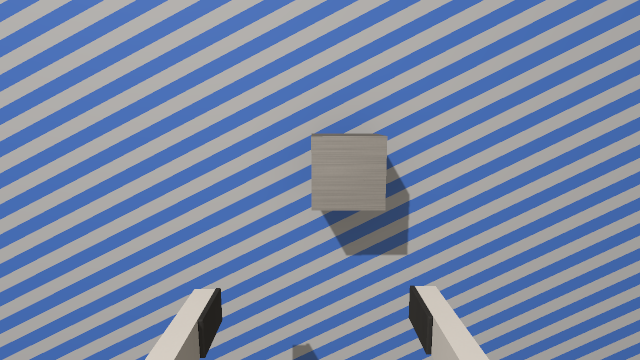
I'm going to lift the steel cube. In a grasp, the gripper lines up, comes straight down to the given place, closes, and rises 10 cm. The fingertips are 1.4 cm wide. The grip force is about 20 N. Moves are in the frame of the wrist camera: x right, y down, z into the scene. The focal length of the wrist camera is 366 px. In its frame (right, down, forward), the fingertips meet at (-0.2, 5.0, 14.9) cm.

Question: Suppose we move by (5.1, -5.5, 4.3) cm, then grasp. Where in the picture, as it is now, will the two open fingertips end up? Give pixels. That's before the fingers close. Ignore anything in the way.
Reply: (341, 170) and (485, 169)

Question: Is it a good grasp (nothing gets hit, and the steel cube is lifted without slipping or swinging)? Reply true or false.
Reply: false

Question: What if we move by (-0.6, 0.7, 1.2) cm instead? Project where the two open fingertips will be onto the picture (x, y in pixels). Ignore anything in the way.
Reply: (215, 309) and (388, 307)

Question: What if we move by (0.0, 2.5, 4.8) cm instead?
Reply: (245, 320) and (387, 318)

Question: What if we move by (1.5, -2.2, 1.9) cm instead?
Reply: (265, 242) and (431, 240)

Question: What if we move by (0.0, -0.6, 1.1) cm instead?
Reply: (228, 282) and (403, 280)

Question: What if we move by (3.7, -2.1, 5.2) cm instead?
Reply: (315, 233) and (453, 232)

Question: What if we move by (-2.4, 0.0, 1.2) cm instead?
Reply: (175, 294) and (348, 292)
